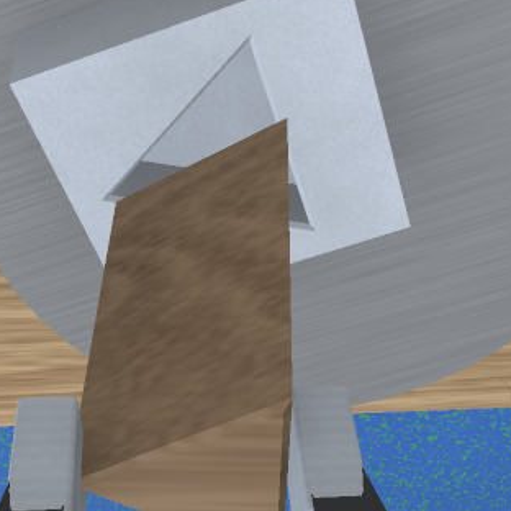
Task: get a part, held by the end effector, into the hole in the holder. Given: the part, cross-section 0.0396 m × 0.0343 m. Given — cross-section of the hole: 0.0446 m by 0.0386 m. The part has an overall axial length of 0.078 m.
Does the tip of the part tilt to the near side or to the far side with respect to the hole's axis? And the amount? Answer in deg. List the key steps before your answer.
Tip at (227, 200)
50 mm back along its center line: (219, 367)
If it were straight, that would be at (244, 360)
The difference has a component of 5.2 px to the far side
At about 4.37 px/mm, that's 5.2 / 4.37 = 1.2 mm
Its tail end leans asin(1.2 / 50) = 1° that way, so its tip points to the near side
Answer: 1° to the near side
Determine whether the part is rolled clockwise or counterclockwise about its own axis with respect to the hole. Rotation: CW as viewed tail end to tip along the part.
clockwise
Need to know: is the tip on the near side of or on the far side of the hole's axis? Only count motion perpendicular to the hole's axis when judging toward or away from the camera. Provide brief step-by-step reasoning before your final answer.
Tip at (227, 200), hole at (223, 160)
Gap along the axis ≈ 10.3 mm
Pushed straight in, it lands at (224, 174)
Its miss has a component of 14.0 px to the far side
Scale that way ≈ 4.21 px/mm
Offset = 14.0 / 4.21 = 3.3 mm
Answer: far side
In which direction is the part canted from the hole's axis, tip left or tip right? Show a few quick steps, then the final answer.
Tip at (227, 200)
50 mm back along its center line: (219, 367)
If it were straight, that would be at (244, 360)
The difference has a component of 25.6 px left
At about 5.78 px/mm, that's 25.6 / 5.78 = 4.4 mm
Its tail end leans asin(4.4 / 50) = 5° that way, so its tip points right
Answer: right
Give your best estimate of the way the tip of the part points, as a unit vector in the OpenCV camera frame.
[0.02, -0.74, 0.68]
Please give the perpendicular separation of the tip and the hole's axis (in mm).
3.3
